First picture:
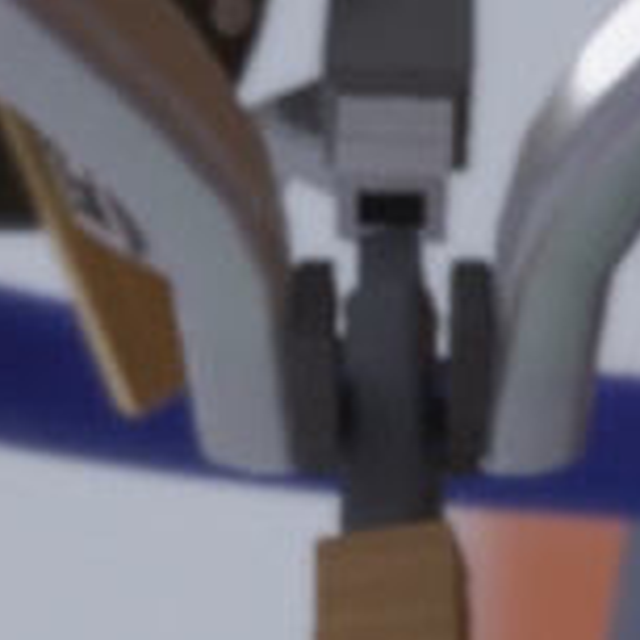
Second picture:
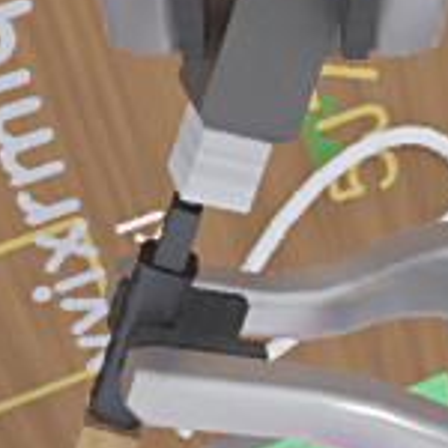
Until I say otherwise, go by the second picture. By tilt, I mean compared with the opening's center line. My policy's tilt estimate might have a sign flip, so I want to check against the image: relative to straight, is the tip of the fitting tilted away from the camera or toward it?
The tip is tilted toward the camera.
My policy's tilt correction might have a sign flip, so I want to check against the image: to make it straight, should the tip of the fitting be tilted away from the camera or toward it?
The tip should be tilted away from the camera.
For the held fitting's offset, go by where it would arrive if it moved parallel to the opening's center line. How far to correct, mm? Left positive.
-1.3 mm
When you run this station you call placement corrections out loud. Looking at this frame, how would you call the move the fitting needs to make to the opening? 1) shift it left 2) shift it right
2
